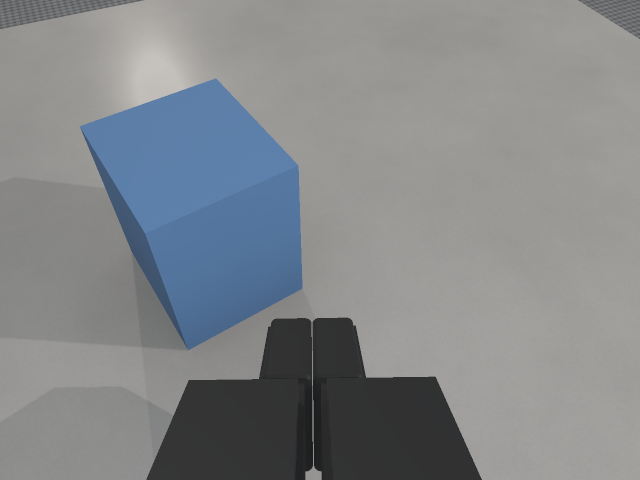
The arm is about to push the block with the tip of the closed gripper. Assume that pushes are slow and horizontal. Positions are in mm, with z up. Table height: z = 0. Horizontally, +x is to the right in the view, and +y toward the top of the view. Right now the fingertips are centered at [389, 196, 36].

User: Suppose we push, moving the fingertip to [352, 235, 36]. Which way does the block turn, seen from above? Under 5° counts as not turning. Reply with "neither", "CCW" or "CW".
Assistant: CW
